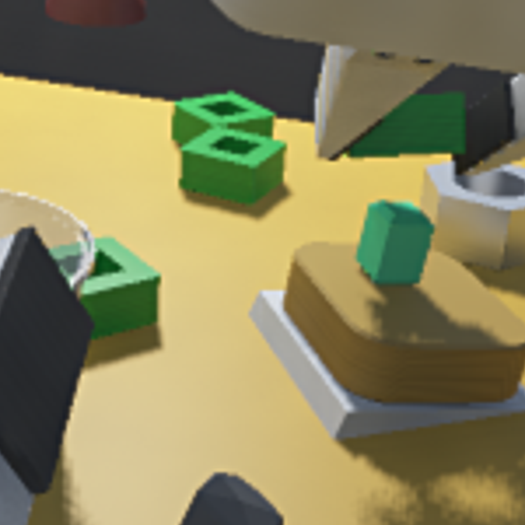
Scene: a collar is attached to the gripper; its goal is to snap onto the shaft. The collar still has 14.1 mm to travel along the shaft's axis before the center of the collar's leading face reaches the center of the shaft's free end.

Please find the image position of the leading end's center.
[401, 153]
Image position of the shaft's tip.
[403, 207]
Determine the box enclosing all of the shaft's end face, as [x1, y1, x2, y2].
[380, 199, 426, 215]
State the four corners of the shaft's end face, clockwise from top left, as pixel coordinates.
[380, 199], [411, 202], [426, 215], [395, 214]
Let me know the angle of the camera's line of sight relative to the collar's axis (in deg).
87 degrees
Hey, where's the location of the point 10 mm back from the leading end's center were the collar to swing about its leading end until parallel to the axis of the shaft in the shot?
[411, 115]
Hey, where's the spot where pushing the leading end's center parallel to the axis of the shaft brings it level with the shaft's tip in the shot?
[387, 206]
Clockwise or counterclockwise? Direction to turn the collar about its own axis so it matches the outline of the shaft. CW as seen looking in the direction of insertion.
Counterclockwise
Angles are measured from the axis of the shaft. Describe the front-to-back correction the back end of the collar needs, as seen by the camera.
Leaning toward the camera
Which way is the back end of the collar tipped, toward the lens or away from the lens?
Away from the lens
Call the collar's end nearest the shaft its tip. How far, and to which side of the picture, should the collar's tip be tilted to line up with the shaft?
17° to the left
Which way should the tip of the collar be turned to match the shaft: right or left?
Left
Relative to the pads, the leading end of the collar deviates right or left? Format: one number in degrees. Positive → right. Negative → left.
10
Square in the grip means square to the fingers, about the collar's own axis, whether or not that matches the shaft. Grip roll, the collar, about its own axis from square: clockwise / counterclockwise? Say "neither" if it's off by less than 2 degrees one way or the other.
Clockwise
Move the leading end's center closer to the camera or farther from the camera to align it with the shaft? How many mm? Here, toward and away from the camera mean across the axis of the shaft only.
Unclear from this view: probably between 1 mm closer and 10 mm farther. A closer look or another angle would help.
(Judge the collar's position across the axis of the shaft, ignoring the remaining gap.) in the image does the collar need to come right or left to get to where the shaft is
right
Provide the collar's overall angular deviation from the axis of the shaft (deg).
21 degrees
